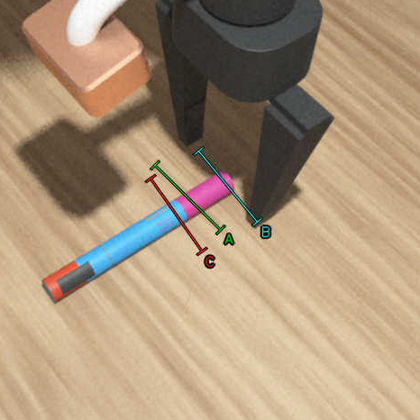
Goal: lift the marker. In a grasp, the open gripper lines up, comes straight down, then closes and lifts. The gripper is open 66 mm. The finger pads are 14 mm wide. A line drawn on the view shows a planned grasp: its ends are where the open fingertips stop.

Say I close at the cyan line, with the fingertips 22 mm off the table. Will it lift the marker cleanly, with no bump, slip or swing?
No
